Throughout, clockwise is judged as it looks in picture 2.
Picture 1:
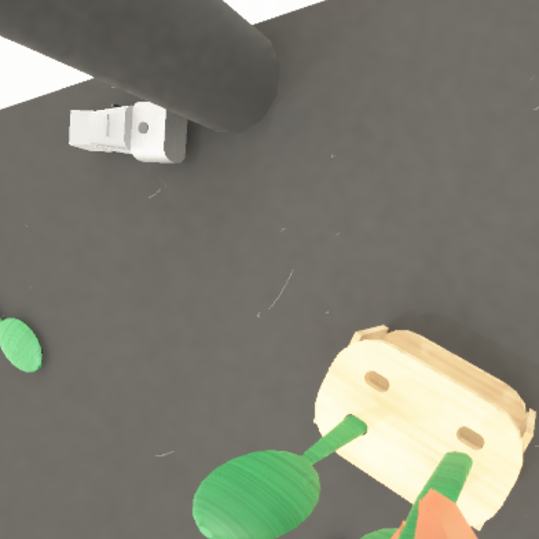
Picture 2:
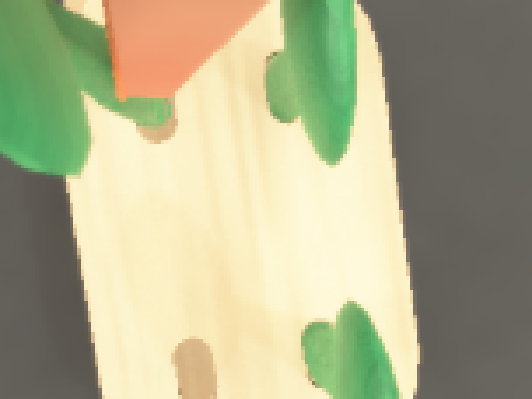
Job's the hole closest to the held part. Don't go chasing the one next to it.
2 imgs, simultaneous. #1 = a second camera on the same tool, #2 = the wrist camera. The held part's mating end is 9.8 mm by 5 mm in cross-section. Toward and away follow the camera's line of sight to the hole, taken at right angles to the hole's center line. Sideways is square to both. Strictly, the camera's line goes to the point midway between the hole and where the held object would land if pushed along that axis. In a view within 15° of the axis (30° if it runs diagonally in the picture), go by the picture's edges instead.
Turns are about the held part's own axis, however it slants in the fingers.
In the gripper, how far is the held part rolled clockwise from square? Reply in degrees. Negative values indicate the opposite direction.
-32
